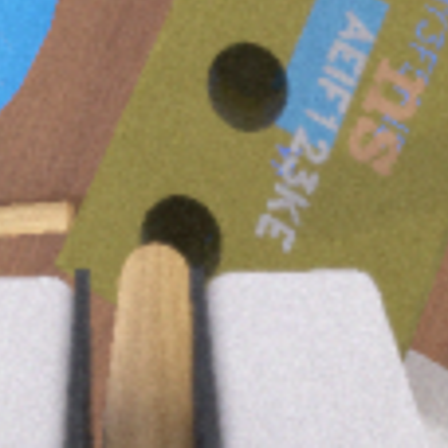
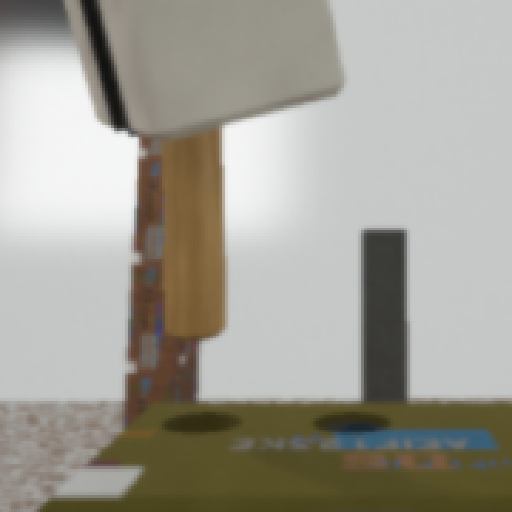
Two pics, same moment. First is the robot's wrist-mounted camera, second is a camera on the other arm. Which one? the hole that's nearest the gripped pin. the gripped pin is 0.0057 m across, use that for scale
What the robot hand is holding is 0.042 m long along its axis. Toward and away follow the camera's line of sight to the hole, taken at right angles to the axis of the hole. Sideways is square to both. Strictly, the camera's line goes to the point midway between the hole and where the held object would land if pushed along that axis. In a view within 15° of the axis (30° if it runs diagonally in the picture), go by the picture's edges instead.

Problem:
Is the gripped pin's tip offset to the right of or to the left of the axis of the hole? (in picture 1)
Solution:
Left
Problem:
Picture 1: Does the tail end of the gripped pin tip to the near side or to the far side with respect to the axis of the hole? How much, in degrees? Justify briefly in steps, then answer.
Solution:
Leading end at (156, 281)
20 mm back along its center line: (149, 428)
If it were straight, that would be at (114, 397)
The difference has a component of 10.7 px to the far side
At about 18.47 px/mm, that's 10.7 / 18.47 = 0.6 mm
Its tail end leans asin(0.6 / 20) = 2° that way, so its leading end points to the near side
Answer: Far side, 2 degrees
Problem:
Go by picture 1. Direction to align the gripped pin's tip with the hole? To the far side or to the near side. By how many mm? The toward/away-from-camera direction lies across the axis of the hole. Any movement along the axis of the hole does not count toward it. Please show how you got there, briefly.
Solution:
Picture 1: leading end at (156, 281), hole at (180, 242)
Picture 2: leading end at (195, 334), hole at (201, 422)
Let g be the gap along the axis, d the offset away from picture 1's camera, and s the offset to the right in picture 1
s ≈ -0.9 mm
In picture 1 it looks 3.1 mm out along the axis: 0.3 g + 0.95 d + 0.01 s = 3.1
In picture 2 it looks 7.7 mm out along the axis: 0.97 g + 0.02 d - 0.23 s = 7.7
Solving: g = 7.7 mm, d = 0.8 mm
Answer: Near side, 0.8 mm
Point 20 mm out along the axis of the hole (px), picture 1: (149, 338)
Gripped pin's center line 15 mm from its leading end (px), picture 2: (193, 176)
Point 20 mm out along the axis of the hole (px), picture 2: (208, 204)
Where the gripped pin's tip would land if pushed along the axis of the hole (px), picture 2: (193, 420)
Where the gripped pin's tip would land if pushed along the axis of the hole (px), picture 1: (167, 248)
